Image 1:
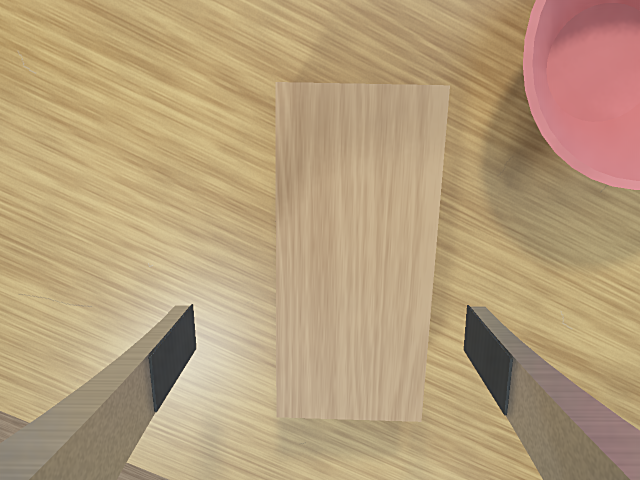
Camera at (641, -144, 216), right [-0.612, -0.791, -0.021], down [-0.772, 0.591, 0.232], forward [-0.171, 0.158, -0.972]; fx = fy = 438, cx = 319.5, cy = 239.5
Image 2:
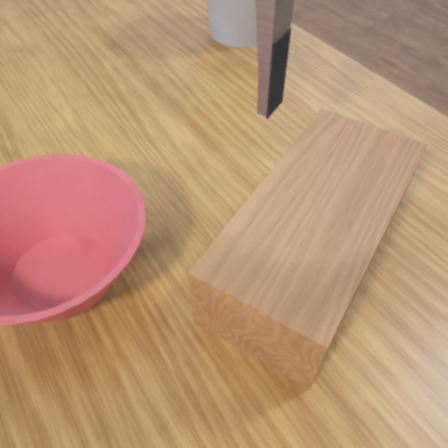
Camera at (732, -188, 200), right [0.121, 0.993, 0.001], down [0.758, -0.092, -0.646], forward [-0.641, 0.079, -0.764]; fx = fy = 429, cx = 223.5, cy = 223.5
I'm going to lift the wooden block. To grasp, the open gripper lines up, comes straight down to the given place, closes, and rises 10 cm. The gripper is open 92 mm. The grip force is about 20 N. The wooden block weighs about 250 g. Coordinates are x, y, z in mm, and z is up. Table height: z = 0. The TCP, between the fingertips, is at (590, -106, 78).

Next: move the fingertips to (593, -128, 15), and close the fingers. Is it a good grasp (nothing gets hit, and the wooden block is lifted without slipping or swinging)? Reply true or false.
true
